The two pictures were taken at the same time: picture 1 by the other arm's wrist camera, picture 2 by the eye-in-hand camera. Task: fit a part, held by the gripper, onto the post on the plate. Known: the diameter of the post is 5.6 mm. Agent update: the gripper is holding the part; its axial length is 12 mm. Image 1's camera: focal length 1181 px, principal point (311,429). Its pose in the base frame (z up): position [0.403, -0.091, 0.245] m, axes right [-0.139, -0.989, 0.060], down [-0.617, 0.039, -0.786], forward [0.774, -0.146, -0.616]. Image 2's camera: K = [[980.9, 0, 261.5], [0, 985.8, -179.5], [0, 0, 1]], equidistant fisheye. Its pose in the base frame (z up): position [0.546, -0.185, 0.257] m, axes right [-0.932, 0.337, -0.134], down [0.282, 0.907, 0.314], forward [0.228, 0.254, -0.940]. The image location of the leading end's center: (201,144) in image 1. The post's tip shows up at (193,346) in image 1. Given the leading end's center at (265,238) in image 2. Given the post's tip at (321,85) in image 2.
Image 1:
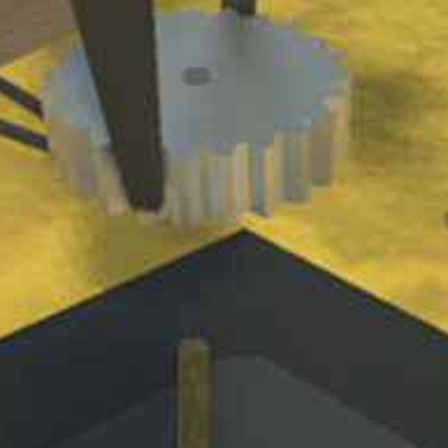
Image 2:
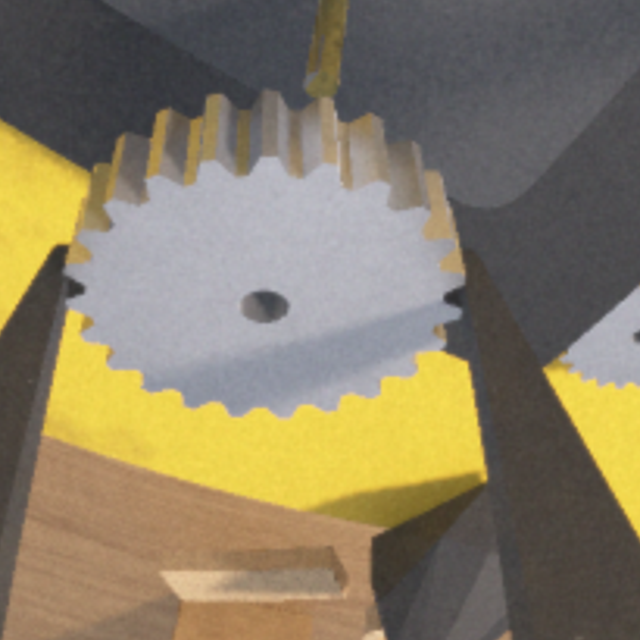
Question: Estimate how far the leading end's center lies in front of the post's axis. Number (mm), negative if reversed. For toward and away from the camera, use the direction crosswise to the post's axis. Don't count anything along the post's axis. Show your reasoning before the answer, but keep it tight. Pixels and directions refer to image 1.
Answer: Image 1: leading end at (201,144), post at (193,346)
Image 2: leading end at (265,238), post at (321,85)
Let g be the gap along the axis, d the offset away from image 1's camera, and s the offset to the right in image 1
s ≈ 1.4 mm
In image 1 it looks 34.0 mm out along the axis: 0.83 g + 0.56 d = 34.0
In image 2 it looks -4.2 mm across the axis (right is positive): -0.93 d - 0.37 s = -4.2
Solving: g = 38.3 mm, d = 4.0 mm
Answer: -4.0

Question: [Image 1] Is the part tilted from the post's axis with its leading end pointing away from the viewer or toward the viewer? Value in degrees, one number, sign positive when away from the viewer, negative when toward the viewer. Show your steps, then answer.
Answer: If it were straight, the part would be seen about 65° from end-on
It's seen about 59° from end-on
Its rear end leans 65 - 59 = 6° toward the viewer, so its leading end points away from the viewer
Answer: +6

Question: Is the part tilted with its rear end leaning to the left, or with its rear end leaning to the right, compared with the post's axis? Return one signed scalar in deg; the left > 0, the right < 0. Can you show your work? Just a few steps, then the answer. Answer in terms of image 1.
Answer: Leading end at (201,144)
10 mm back along its center line: (197,89)
If it were straight, that would be at (201,87)
The difference has a component of 4.0 px to the left
At about 6.18 px/mm, that's 4.0 / 6.18 = 0.6 mm
Its rear end leans asin(0.6 / 10) = 3° that way, so its leading end points to the right
Answer: +3
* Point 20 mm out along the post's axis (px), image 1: (193,252)
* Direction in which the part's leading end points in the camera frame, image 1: [0.00, 0.71, 0.70]
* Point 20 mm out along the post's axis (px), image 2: (309,159)
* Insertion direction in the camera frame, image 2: [0.13, -0.31, 0.94]
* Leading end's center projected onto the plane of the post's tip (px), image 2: (296,82)
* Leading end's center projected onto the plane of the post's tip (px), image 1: (200,335)
